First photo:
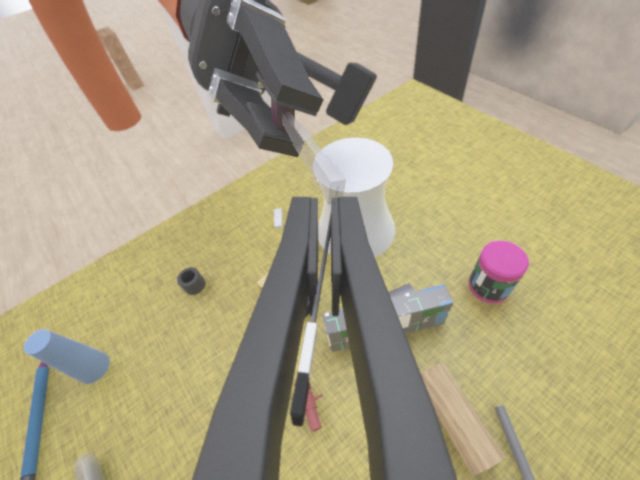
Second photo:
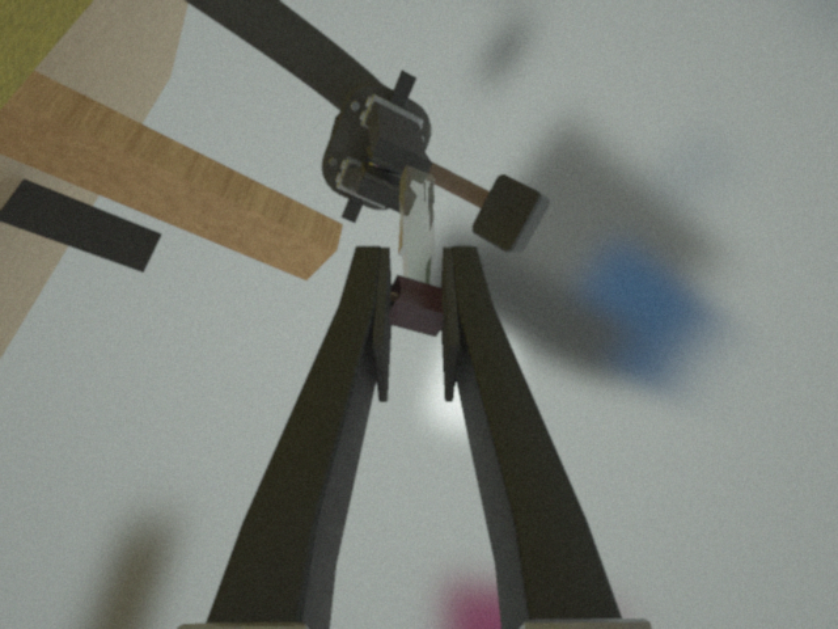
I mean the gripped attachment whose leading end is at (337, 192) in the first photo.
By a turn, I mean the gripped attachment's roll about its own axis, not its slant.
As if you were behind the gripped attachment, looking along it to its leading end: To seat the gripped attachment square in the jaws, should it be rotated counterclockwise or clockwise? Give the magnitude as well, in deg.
Counterclockwise, 22 degrees

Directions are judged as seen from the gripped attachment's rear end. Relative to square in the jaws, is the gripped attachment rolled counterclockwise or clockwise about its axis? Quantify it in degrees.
Clockwise, 22 degrees

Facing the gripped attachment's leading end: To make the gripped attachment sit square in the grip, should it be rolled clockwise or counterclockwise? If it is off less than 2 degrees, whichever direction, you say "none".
Clockwise

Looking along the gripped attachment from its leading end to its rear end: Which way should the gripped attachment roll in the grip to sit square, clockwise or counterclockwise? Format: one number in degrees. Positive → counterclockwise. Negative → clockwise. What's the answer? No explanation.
-22
